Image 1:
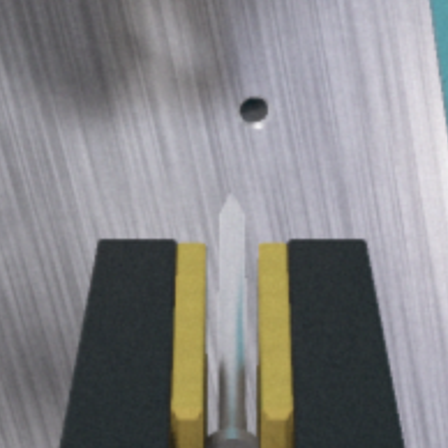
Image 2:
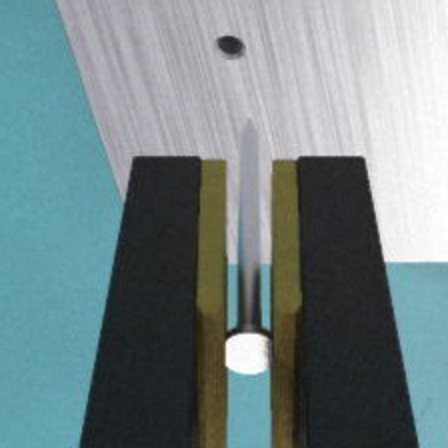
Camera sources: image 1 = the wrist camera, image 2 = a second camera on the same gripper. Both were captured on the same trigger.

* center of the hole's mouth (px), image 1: (254, 112)
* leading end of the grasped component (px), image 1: (232, 193)
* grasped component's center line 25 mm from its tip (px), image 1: (232, 411)
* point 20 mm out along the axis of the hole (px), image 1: (292, 233)
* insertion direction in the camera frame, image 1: [-0.13, -0.49, 0.86]
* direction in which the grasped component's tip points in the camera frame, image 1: [0.00, -0.60, 0.80]
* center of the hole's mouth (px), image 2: (229, 47)
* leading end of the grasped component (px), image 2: (249, 119)
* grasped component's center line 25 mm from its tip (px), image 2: (249, 309)
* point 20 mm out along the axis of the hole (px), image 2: (198, 197)
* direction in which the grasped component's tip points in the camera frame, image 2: [0.00, -0.60, 0.80]
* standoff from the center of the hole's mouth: 11.0 mm
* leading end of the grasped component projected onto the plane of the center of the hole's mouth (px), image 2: (264, 40)
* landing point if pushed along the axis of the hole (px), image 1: (215, 129)
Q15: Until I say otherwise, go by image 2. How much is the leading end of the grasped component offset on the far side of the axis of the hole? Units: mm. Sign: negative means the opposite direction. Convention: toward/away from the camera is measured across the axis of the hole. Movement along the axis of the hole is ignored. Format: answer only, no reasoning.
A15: -1.9
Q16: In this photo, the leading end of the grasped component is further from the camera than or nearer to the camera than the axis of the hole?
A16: nearer
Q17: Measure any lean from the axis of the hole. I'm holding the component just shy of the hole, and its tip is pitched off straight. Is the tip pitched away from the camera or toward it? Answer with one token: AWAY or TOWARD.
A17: AWAY
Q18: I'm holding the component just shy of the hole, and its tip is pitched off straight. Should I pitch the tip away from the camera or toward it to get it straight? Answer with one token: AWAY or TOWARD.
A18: TOWARD
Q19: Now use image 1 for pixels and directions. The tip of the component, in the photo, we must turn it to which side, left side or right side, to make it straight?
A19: left
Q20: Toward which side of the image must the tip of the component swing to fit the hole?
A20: Left
